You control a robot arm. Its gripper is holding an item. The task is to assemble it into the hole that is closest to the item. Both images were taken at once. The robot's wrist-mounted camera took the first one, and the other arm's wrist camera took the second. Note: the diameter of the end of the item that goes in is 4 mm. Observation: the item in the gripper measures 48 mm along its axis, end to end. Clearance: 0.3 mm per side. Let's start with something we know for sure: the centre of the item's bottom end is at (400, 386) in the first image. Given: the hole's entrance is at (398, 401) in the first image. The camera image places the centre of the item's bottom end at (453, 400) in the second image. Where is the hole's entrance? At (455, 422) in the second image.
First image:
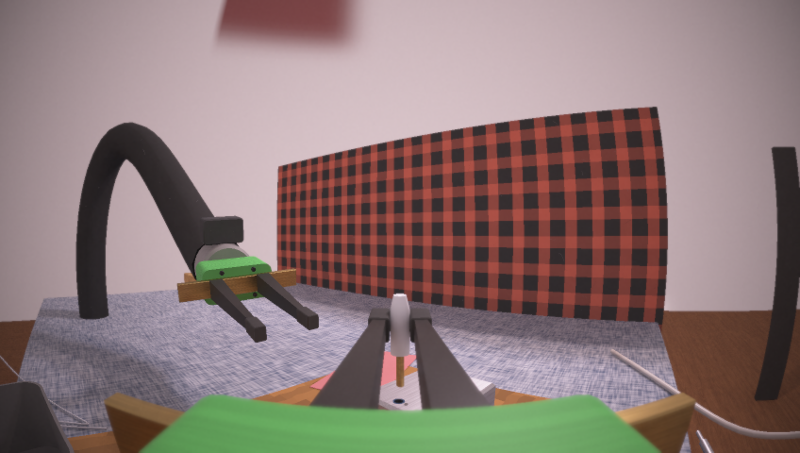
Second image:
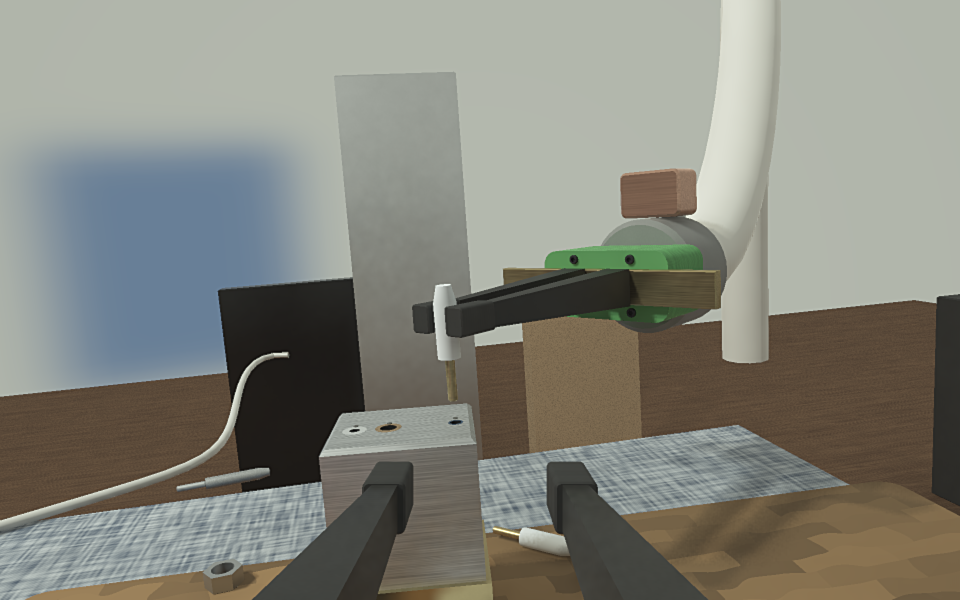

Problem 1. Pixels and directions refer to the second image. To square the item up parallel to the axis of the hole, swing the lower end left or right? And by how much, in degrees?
left, 0.6°
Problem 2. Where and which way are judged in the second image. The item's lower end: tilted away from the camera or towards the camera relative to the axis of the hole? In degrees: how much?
away, 0.8°
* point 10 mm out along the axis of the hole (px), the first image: (398, 384)
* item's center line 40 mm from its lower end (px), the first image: (399, 310)
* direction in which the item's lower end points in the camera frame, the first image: [0.00, 1.00, -0.03]
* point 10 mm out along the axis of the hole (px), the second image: (453, 398)
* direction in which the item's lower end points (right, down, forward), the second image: [0.08, 0.99, 0.15]
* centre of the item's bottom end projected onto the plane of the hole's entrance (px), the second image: (454, 421)
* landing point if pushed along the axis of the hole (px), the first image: (400, 401)
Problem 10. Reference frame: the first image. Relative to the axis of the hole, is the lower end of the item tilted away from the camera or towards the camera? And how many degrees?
towards, 1.0°
